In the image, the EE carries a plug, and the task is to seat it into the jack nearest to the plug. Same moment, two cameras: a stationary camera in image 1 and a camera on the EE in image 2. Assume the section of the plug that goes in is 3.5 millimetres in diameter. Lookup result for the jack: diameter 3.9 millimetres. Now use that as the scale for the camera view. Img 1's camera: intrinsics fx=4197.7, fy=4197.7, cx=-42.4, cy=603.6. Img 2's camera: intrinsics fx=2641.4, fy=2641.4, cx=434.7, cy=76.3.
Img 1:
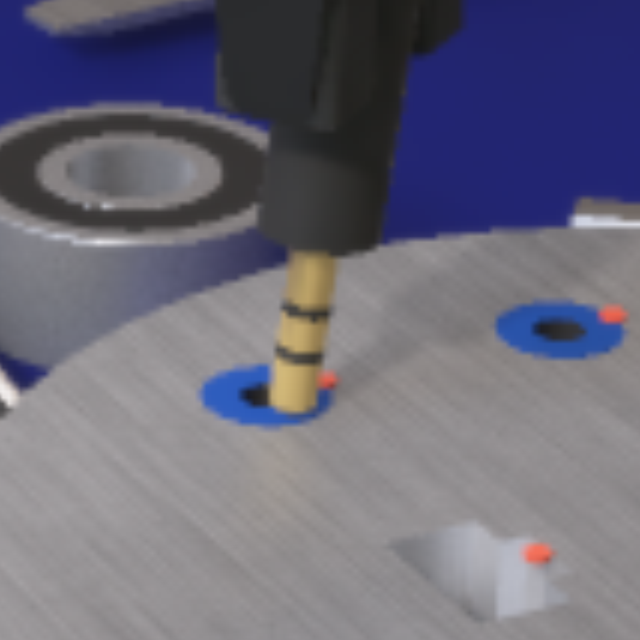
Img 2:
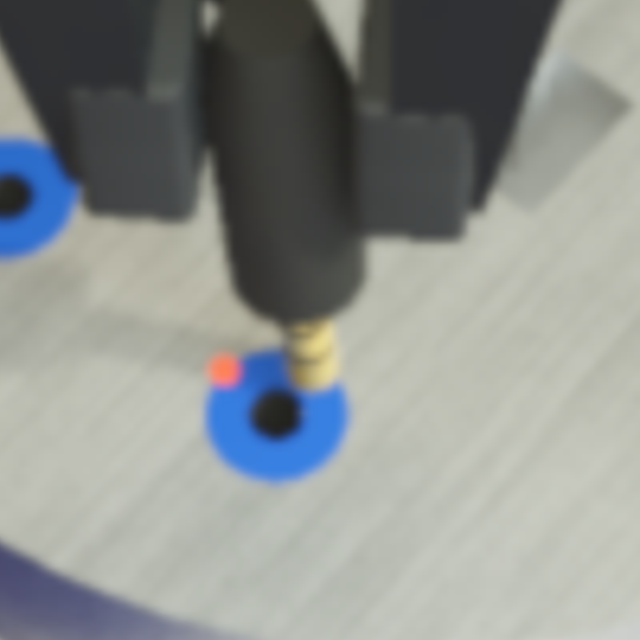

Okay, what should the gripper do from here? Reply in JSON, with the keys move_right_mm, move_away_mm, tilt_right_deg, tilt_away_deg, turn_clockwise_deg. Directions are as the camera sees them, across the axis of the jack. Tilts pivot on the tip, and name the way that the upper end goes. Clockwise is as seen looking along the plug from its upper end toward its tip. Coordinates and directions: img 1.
{"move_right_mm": -1.8, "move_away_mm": 3.1, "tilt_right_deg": -6, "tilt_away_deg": -2, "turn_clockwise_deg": 0}
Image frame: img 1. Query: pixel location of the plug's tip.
(291, 407)
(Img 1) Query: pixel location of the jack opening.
(266, 396)
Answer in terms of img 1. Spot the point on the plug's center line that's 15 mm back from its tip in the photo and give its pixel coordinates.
(320, 217)
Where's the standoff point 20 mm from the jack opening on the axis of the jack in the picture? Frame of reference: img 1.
(276, 145)
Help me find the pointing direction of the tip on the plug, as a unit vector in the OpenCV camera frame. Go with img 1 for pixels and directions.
[-0.10, 0.88, 0.46]
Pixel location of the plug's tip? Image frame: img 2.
(311, 373)
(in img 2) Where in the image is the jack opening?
(276, 414)
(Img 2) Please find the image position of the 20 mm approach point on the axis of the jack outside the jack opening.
(277, 284)
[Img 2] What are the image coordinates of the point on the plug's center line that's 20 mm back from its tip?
(292, 215)
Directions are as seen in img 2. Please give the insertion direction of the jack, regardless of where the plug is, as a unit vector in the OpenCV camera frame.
[-0.05, 0.51, 0.86]
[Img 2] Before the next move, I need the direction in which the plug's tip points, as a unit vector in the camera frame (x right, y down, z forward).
[0.02, 0.58, 0.81]
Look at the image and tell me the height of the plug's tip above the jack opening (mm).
1
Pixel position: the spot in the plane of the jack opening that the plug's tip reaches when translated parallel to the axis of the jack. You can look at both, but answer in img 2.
(311, 377)
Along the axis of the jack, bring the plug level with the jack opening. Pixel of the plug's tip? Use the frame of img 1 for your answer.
(291, 416)
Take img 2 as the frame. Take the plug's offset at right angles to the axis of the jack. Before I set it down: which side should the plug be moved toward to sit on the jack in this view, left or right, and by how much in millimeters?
Left, 2 millimeters
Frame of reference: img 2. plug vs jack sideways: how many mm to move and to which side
2 mm, left
